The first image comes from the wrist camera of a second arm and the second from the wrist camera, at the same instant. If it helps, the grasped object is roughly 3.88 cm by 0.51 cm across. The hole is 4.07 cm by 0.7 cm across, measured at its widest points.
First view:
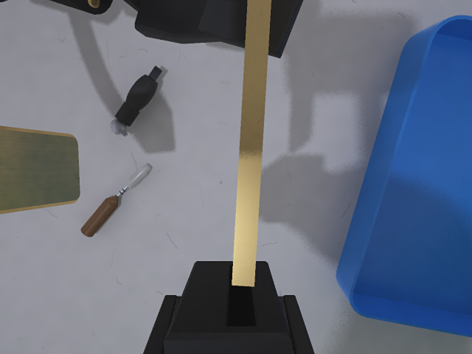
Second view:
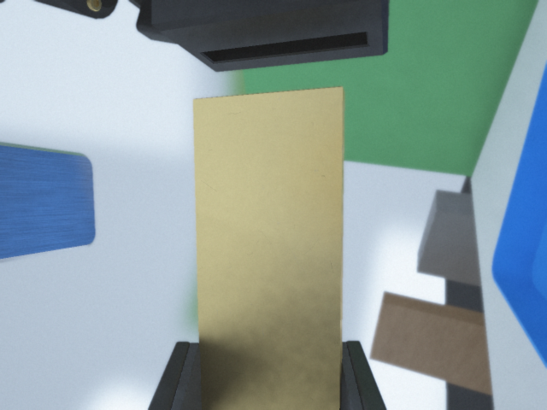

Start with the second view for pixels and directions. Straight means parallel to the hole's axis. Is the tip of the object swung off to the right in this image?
No.
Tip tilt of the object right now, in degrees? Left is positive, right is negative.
+2°
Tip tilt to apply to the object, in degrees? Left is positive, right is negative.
-2°
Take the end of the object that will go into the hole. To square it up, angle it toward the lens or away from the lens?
Away from the lens
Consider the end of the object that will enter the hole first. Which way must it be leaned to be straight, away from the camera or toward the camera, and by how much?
Away from the camera, 3°
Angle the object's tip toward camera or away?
away
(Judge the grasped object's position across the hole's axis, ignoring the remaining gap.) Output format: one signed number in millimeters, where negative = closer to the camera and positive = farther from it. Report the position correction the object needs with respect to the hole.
-1.9
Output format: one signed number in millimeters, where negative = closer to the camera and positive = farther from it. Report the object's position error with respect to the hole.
1.9
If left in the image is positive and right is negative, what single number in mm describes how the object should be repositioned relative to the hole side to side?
-3.6 mm
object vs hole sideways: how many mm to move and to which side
3.6 mm, right
